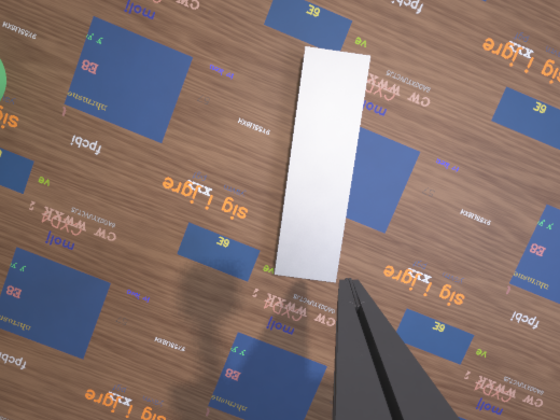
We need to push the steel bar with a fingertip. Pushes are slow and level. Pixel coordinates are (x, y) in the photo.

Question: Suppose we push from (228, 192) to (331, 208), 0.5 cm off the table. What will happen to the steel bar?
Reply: It slides, and turns counterclockwise by about 25° (seen from above).
